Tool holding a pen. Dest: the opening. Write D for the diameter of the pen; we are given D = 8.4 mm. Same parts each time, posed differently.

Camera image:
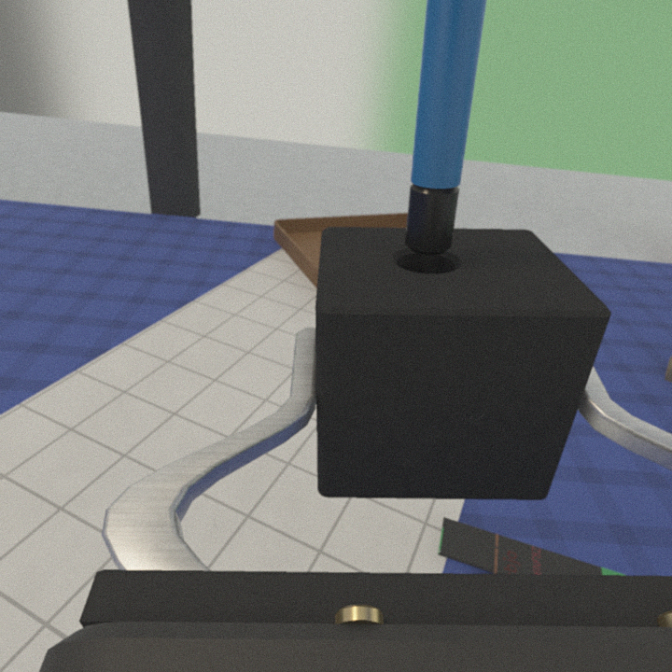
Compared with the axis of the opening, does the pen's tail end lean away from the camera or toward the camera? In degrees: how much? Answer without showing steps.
0°

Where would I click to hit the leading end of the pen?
[427, 248]

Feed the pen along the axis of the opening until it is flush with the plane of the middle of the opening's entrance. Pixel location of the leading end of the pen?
[426, 259]

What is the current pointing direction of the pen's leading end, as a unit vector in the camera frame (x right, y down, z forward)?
[-0.01, 0.85, 0.52]

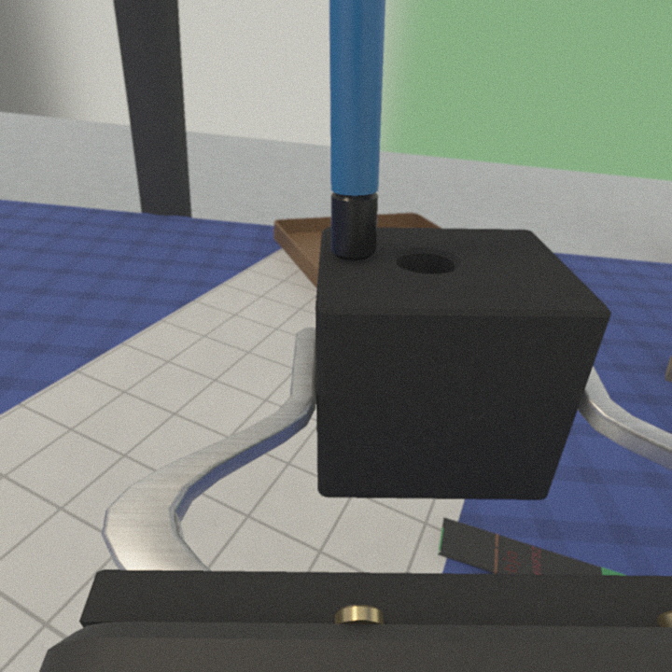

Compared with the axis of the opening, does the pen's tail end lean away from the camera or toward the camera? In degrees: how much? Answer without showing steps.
2° away

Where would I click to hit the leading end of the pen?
[353, 254]

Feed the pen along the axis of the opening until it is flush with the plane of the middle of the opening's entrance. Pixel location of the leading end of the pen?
[353, 255]

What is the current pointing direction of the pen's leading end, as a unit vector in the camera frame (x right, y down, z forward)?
[0.00, 0.87, 0.50]
